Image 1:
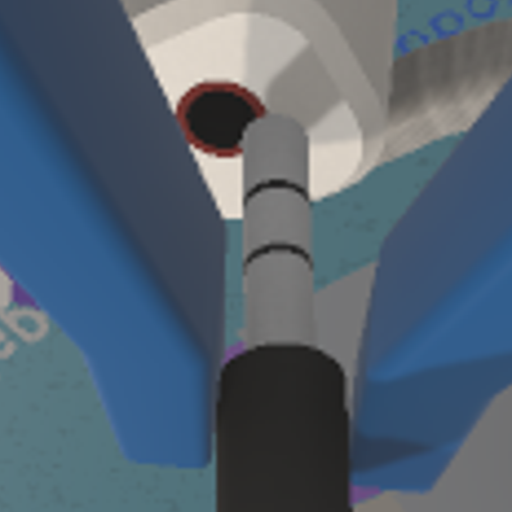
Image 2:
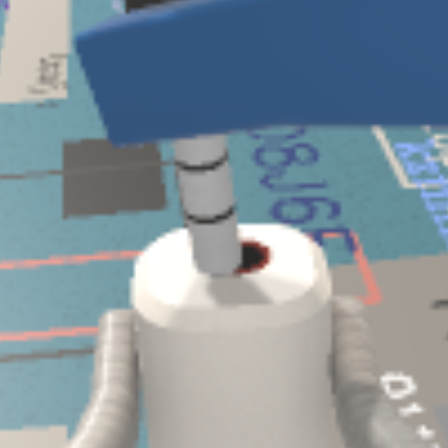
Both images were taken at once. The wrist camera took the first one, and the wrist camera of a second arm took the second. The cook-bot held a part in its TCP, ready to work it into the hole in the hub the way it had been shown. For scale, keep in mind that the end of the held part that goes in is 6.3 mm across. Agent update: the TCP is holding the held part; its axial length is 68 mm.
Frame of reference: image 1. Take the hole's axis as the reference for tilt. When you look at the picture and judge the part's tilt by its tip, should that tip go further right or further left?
The tip should go further right.
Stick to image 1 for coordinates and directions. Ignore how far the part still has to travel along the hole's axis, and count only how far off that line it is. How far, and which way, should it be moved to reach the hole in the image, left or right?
5 mm left
